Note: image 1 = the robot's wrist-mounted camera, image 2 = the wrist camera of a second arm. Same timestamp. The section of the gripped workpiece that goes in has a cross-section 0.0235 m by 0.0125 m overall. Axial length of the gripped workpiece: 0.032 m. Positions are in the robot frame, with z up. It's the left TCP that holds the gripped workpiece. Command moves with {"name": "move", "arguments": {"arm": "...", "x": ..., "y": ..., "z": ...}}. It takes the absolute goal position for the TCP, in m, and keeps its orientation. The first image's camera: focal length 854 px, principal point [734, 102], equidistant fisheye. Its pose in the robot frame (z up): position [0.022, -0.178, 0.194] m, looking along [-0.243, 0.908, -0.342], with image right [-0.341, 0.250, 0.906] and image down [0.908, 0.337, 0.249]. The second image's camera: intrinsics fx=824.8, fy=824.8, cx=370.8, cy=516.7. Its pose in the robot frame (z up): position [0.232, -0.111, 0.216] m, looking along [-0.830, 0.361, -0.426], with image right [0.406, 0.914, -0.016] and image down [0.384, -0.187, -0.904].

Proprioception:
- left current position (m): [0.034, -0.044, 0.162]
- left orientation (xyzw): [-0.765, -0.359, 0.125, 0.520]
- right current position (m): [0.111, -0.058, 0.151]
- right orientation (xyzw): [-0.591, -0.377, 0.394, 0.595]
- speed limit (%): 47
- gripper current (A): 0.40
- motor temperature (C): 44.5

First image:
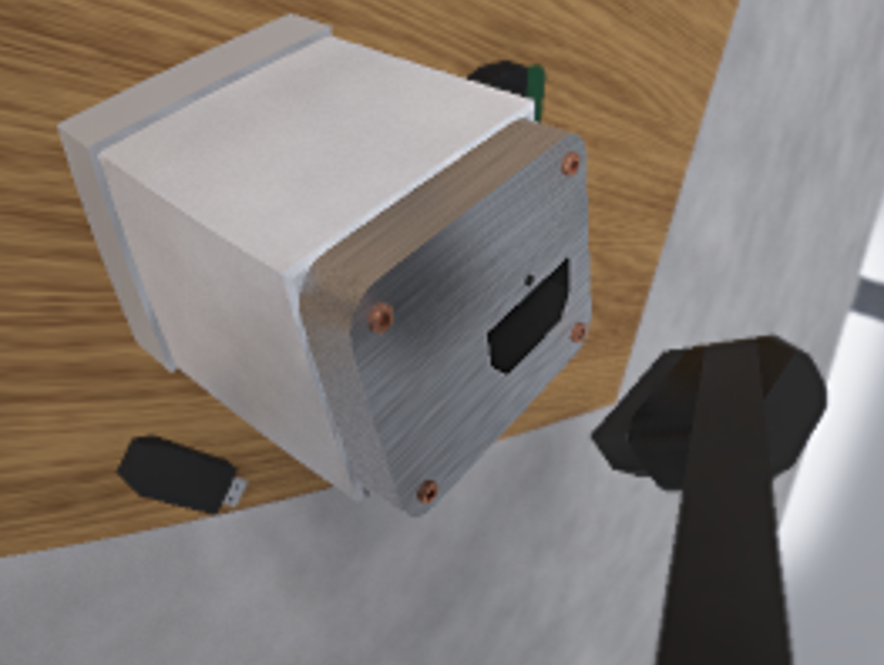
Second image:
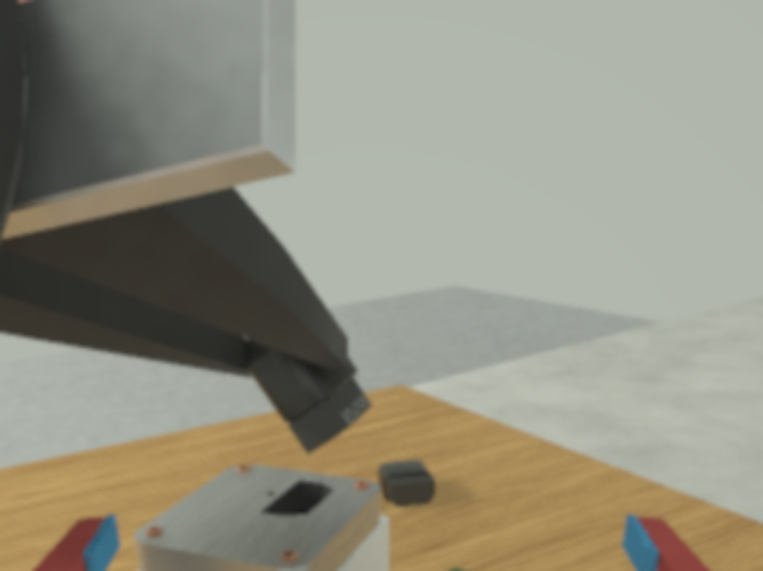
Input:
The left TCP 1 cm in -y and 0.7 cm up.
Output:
{"name": "move", "arguments": {"arm": "left", "x": 0.034, "y": -0.054, "z": 0.169}}
